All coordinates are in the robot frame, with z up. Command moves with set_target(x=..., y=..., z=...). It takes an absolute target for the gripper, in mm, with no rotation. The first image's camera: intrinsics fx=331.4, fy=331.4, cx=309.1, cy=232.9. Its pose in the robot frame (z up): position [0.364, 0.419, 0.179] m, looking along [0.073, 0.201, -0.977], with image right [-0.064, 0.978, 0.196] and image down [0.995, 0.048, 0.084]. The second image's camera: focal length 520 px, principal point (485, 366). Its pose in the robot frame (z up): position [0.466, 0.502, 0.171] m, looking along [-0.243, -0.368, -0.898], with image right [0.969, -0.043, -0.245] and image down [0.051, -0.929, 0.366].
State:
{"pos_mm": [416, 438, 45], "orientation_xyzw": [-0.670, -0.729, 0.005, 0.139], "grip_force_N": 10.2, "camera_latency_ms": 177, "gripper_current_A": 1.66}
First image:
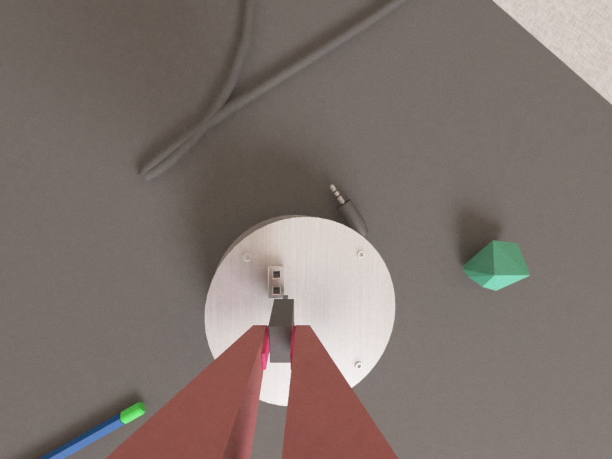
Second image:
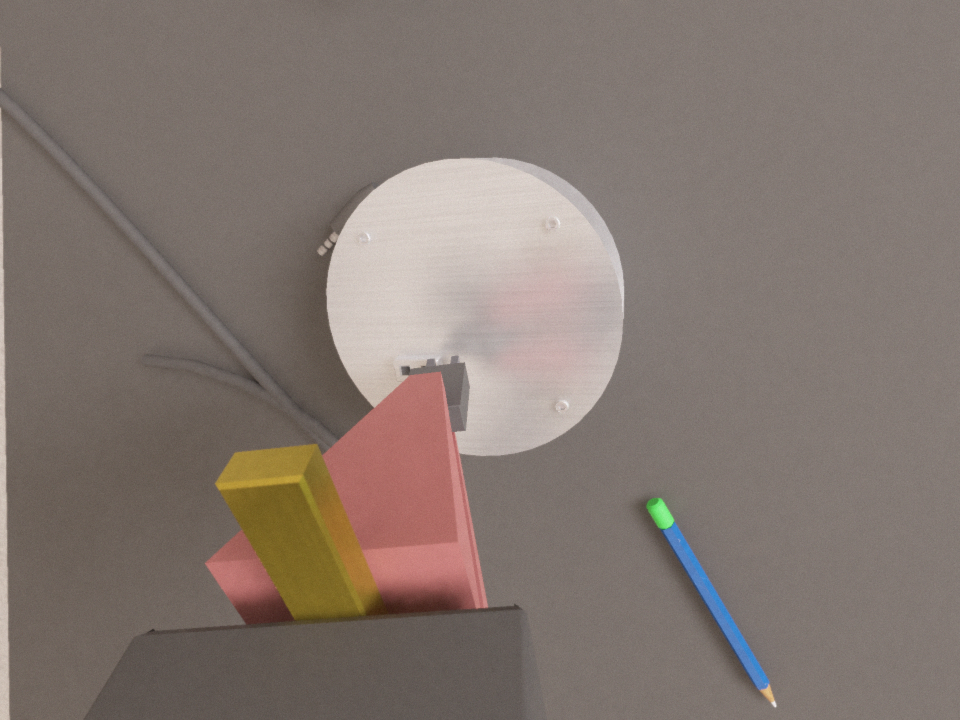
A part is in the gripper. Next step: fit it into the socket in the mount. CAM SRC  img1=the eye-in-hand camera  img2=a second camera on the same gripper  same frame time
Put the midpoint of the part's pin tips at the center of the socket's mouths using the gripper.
set_target(x=405, y=433, z=44)
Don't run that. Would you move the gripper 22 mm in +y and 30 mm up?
set_target(x=416, y=460, z=75)
